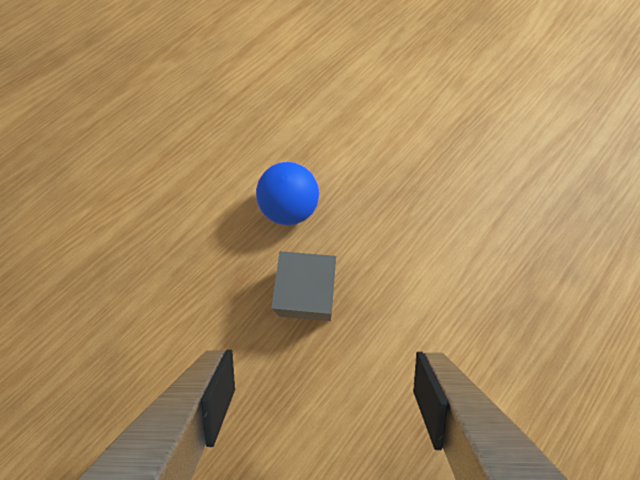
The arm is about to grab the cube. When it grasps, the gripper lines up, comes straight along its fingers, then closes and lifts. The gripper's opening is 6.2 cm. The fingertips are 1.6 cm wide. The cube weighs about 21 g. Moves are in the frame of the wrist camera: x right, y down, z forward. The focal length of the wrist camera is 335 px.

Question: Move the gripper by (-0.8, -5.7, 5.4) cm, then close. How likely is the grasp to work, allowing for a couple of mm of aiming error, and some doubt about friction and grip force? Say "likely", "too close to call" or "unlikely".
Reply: unlikely

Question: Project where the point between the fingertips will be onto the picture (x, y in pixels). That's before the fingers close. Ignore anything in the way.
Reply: (307, 215)

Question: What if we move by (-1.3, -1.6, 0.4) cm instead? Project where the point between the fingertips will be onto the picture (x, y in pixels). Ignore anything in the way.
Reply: (286, 320)

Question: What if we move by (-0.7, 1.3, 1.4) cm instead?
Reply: (305, 390)

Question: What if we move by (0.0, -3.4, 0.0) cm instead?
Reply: (323, 271)

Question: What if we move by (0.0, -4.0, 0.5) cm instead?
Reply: (323, 254)

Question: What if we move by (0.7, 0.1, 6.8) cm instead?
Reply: (335, 324)

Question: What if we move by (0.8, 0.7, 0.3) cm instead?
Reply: (347, 388)
